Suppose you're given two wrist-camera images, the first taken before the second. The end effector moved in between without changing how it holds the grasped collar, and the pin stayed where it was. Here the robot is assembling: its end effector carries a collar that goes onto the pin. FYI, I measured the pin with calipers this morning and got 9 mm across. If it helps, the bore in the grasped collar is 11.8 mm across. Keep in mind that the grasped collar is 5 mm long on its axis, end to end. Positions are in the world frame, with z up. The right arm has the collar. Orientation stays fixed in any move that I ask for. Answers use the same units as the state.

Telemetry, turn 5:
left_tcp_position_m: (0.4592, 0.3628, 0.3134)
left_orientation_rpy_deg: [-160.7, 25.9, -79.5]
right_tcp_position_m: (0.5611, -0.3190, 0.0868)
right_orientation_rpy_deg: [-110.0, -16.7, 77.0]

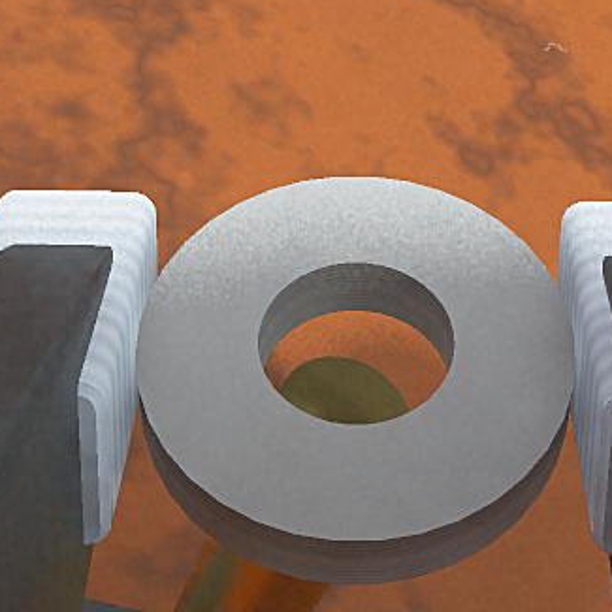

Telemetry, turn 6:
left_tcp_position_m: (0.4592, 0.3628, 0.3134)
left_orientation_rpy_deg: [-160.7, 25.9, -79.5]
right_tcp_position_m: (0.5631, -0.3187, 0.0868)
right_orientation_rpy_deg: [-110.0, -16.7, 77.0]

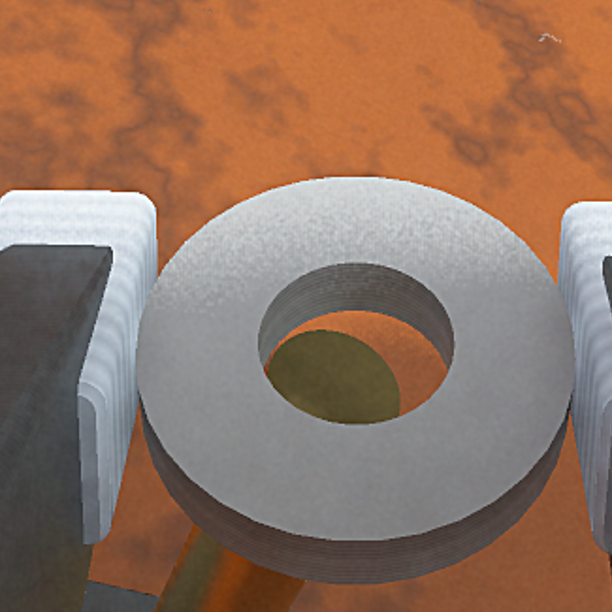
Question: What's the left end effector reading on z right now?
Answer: 0.3134 m

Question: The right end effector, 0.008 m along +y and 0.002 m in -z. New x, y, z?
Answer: (0.5631, -0.3107, 0.0848)
